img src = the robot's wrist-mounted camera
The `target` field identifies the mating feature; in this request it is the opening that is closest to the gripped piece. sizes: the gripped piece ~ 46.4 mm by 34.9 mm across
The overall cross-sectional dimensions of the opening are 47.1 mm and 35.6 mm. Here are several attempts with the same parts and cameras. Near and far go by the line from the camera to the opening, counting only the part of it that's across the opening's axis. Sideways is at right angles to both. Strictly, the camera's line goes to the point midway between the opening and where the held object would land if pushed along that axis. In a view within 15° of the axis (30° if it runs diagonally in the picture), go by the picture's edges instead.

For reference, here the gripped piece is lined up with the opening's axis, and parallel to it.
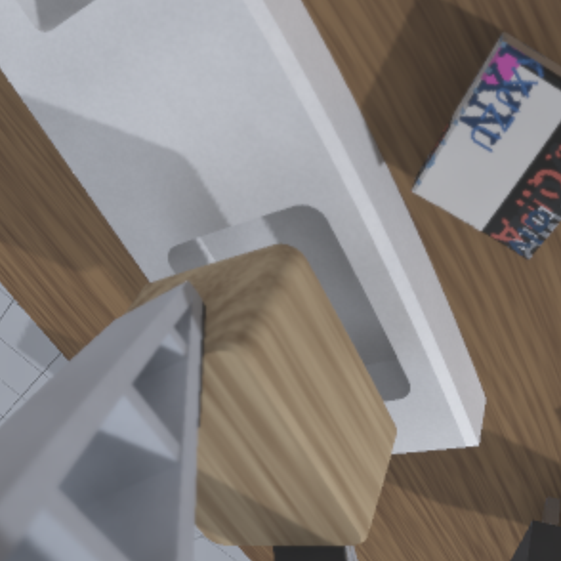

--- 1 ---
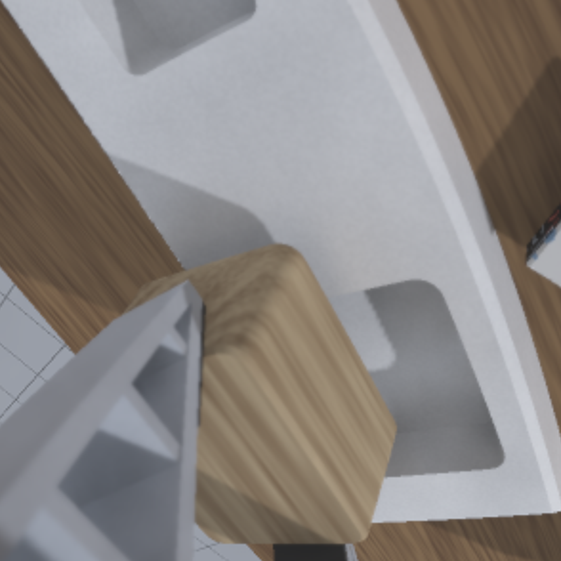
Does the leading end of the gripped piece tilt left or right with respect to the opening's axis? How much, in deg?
left, 1°
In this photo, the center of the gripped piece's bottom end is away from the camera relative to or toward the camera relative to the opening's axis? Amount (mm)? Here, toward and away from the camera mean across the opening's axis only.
toward, 0.7 mm
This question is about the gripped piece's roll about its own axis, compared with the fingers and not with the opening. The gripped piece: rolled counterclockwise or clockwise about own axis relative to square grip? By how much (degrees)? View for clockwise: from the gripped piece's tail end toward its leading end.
0°
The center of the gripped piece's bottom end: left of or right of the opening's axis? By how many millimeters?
left, 22.5 mm

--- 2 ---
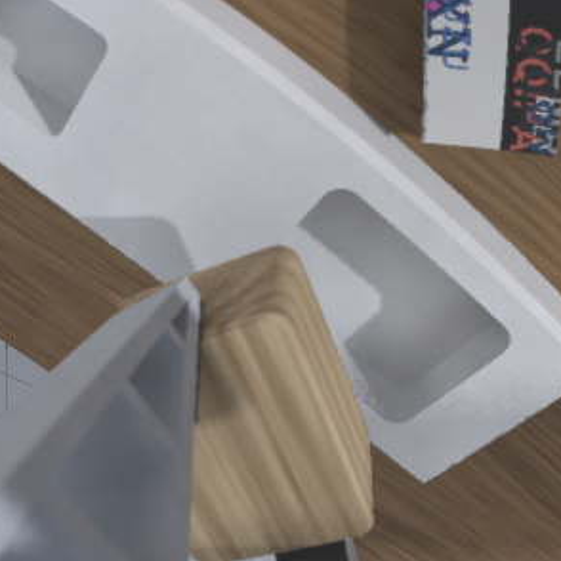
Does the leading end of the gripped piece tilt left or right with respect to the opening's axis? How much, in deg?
left, 8°
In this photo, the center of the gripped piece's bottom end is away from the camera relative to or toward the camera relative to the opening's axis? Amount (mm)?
away, 10.5 mm
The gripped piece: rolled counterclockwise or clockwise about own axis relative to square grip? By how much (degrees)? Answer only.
clockwise, 6°
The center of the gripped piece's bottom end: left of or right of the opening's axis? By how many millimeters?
left, 19.0 mm

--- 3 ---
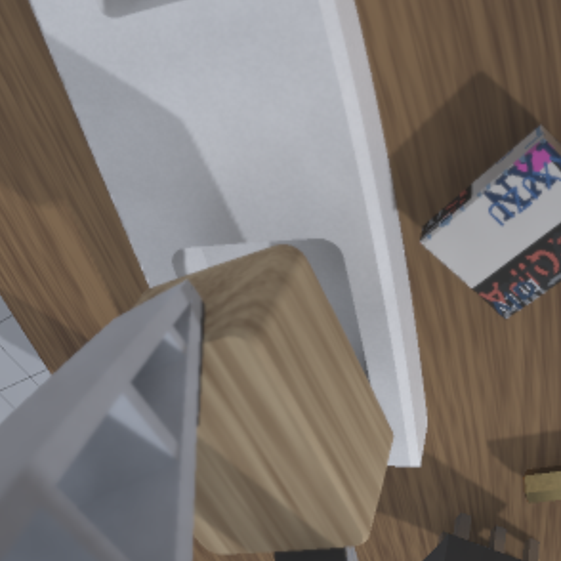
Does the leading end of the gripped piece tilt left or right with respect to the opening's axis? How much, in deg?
right, 2°
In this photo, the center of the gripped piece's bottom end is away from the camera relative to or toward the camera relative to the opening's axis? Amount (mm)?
toward, 6.1 mm
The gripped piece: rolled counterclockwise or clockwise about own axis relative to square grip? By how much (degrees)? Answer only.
0°
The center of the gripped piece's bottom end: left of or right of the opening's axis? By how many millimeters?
right, 0.8 mm

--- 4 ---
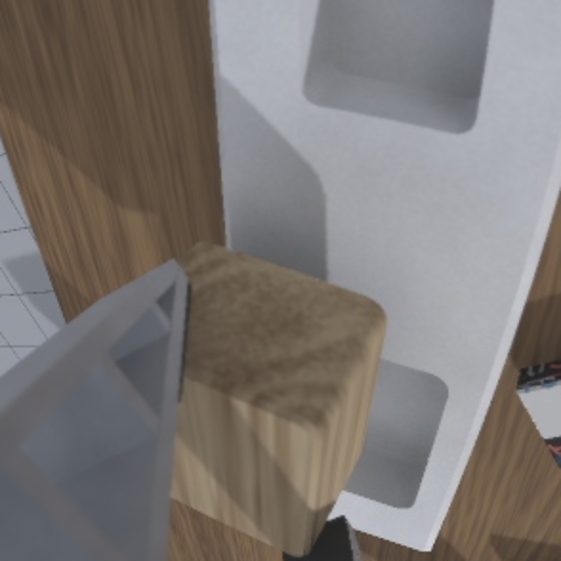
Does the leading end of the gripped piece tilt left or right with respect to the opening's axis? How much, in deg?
right, 4°
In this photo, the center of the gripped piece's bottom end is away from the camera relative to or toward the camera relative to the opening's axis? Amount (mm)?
toward, 19.6 mm
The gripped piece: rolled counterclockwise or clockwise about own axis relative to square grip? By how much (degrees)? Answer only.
clockwise, 32°
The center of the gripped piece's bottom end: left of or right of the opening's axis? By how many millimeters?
left, 17.1 mm

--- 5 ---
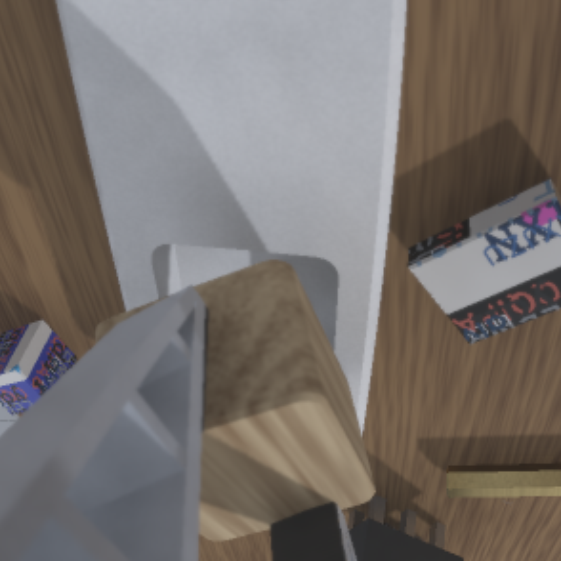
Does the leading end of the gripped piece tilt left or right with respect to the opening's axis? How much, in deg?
left, 21°
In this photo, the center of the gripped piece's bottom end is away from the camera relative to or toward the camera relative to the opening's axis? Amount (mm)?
toward, 7.8 mm
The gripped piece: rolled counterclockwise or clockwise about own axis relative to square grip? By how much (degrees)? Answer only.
clockwise, 8°
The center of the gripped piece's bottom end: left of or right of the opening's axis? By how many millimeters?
left, 1.6 mm

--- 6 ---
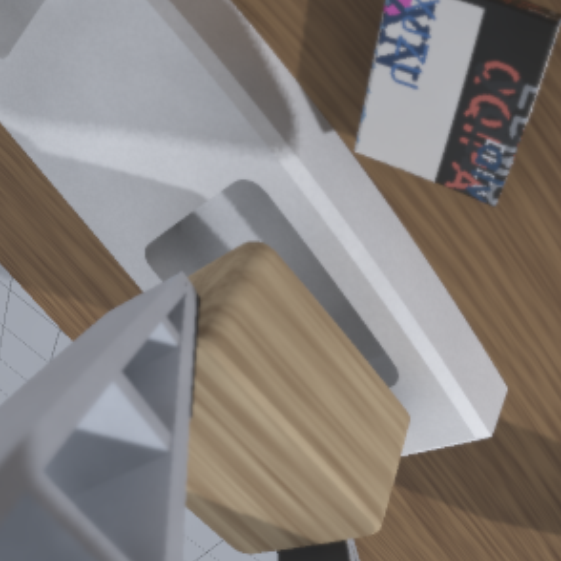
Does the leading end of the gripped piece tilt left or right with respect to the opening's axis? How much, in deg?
left, 8°
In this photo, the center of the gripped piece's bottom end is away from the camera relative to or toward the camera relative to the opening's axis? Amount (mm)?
away, 2.5 mm
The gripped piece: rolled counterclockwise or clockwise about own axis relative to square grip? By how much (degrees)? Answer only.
counterclockwise, 12°
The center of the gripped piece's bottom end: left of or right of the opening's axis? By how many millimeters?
right, 7.0 mm
